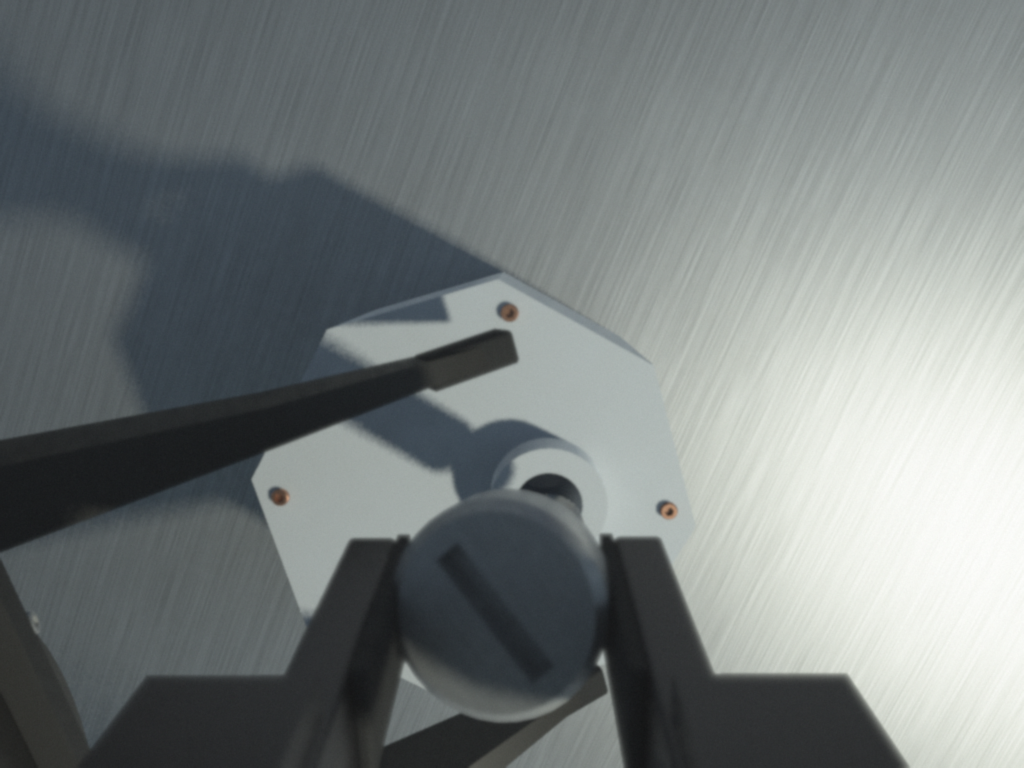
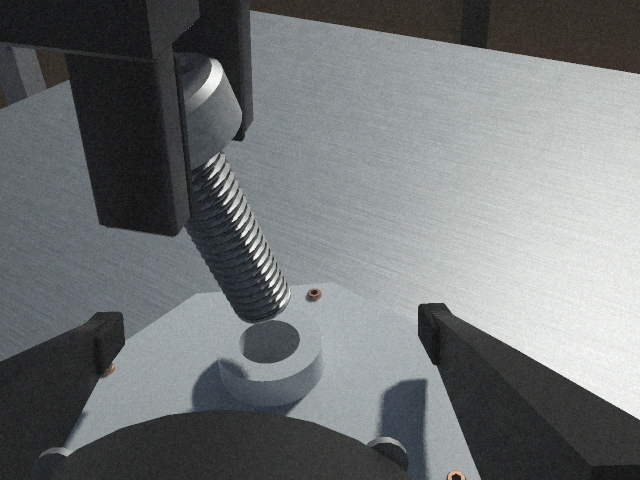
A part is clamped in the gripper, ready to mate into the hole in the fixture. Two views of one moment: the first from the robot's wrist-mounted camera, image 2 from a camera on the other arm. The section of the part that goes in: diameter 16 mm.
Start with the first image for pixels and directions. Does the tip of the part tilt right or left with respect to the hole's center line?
Right

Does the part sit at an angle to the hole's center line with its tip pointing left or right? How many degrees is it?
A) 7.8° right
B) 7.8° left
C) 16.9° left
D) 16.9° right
A

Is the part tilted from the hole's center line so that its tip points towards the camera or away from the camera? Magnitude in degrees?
13.4° away

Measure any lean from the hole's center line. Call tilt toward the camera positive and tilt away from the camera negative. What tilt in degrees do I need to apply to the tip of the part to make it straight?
+13.4°
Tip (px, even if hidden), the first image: (550, 528)
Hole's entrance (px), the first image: (548, 505)
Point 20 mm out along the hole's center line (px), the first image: (552, 538)
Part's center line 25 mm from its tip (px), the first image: (535, 550)
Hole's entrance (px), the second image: (269, 341)
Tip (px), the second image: (263, 301)
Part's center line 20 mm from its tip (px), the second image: (234, 248)
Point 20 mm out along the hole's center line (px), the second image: (261, 284)
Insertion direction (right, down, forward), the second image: [0.06, 0.81, 0.58]
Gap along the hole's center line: 14 mm
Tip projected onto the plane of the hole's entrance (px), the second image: (269, 341)
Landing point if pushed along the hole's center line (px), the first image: (548, 505)
